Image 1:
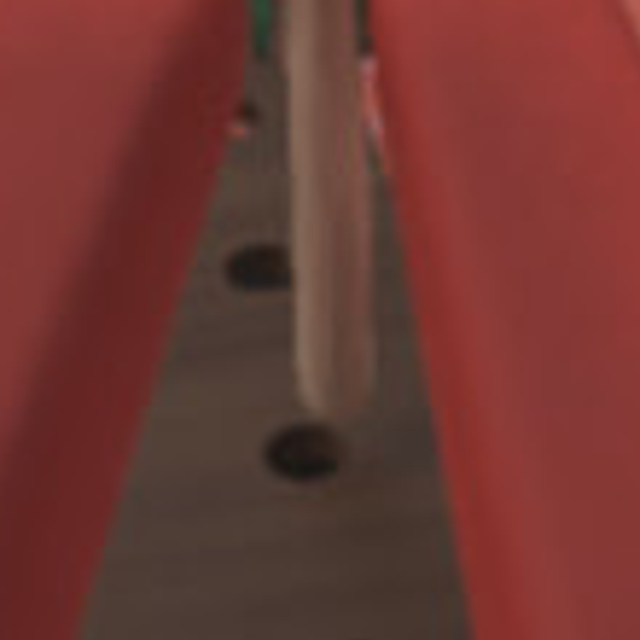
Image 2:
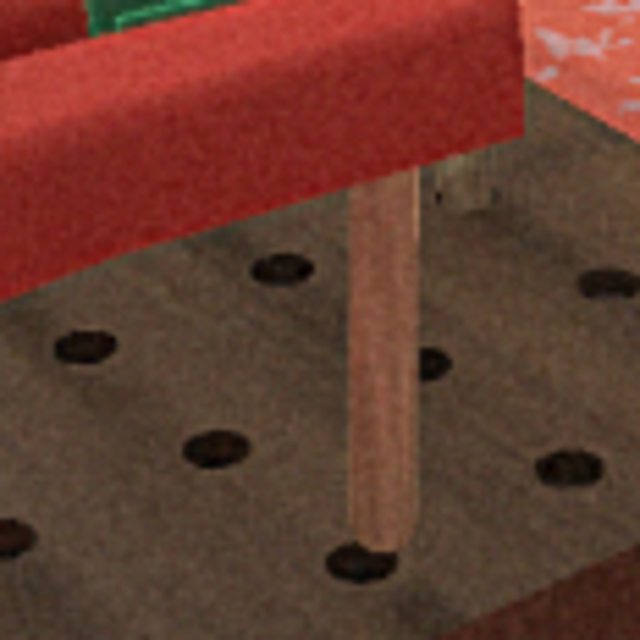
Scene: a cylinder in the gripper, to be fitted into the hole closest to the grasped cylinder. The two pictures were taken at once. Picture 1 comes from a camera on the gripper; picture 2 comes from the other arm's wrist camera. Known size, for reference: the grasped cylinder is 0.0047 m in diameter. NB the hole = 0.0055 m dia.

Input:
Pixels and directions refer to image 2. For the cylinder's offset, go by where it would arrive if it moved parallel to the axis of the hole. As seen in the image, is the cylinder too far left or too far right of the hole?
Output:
Too far right
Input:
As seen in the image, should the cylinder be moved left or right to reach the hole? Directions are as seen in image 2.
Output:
Left
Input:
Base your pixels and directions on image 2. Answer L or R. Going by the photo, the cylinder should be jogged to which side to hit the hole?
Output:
L
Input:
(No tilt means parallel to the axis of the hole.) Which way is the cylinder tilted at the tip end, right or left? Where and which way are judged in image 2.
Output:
Left
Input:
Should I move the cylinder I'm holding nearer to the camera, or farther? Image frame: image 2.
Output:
I should move it farther.
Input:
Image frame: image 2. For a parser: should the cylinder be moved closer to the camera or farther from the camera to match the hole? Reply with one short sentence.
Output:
It should be moved farther from the camera.
